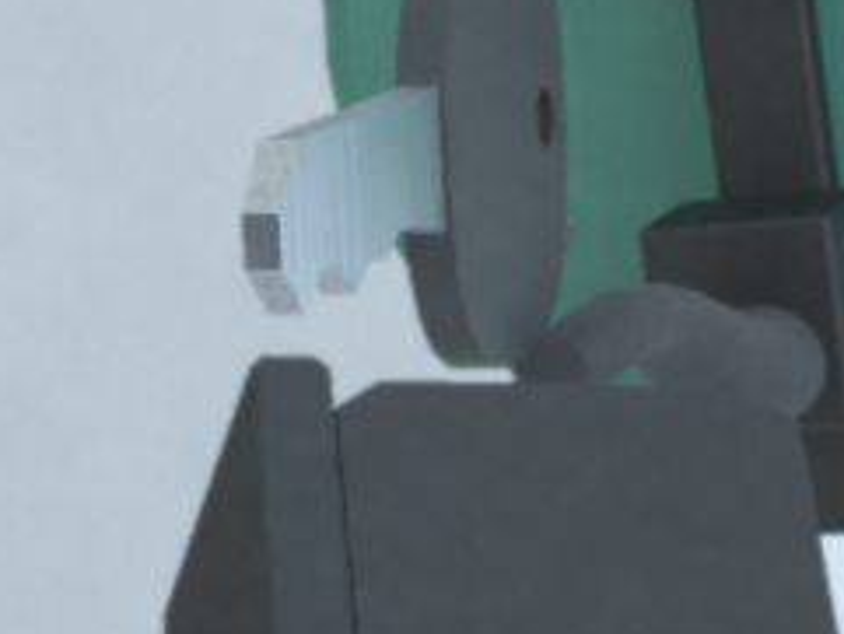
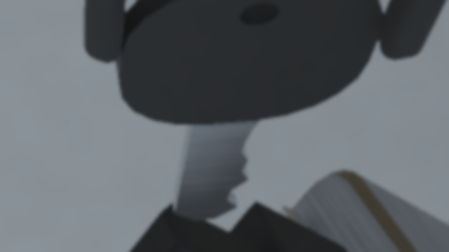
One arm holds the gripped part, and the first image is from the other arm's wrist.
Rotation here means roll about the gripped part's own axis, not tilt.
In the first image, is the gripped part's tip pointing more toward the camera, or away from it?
toward
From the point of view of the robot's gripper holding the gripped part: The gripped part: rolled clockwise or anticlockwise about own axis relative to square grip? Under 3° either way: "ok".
anticlockwise
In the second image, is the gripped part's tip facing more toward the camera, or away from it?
away
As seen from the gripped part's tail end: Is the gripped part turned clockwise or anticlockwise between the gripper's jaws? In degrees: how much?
5° anticlockwise
